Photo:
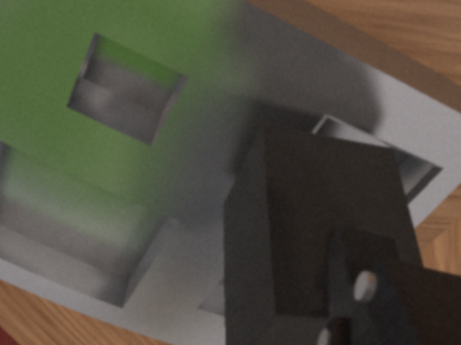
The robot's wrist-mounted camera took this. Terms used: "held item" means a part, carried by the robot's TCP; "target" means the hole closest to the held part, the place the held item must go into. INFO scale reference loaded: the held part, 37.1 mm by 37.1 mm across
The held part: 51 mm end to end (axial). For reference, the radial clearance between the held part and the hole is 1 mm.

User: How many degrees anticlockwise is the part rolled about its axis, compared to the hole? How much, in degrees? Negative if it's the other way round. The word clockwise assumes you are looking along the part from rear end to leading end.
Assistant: 10

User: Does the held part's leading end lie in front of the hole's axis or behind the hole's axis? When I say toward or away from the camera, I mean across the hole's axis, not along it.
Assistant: in front

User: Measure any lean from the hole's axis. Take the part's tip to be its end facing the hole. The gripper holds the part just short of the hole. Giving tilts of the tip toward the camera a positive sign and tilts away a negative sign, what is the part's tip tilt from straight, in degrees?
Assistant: +11°

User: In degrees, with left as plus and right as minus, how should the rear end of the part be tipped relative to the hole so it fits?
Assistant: +2°

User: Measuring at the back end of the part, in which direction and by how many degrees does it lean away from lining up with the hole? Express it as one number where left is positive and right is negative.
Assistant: -2°
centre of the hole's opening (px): x=347, y=190
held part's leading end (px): x=304, y=176
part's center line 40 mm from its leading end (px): x=320, y=307
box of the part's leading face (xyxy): [226, 123, 389, 217]
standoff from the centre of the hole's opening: 6.2 mm
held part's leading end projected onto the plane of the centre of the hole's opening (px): x=303, y=162
